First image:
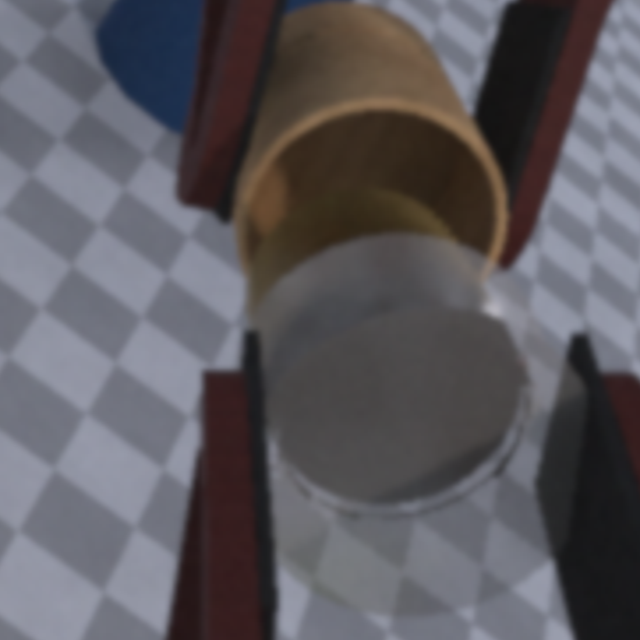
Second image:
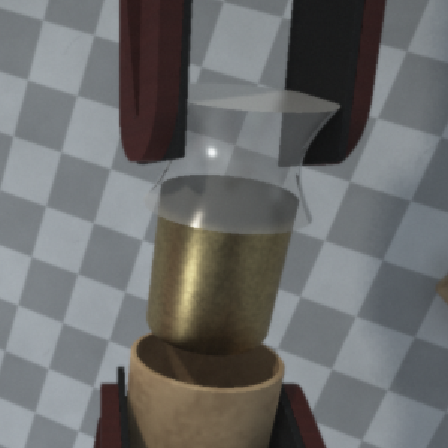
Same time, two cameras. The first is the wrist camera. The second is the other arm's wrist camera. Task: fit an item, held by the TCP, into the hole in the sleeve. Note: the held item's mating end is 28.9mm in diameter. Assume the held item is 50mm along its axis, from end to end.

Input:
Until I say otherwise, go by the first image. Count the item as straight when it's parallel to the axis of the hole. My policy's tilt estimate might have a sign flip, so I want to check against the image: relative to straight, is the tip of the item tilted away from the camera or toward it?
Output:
The tip is tilted away from the camera.
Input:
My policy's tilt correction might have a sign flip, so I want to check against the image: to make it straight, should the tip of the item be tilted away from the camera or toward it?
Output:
The tip should be tilted toward the camera.
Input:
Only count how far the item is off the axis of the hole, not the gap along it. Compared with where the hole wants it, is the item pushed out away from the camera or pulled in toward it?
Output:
Pushed out
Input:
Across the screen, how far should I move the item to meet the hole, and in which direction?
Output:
4.2 mm to the right
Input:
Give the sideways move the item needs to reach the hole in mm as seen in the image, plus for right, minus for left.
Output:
+4.2 mm
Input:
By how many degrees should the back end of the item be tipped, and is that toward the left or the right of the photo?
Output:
2°, toward the left.
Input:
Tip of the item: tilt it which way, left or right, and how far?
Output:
2° to the right
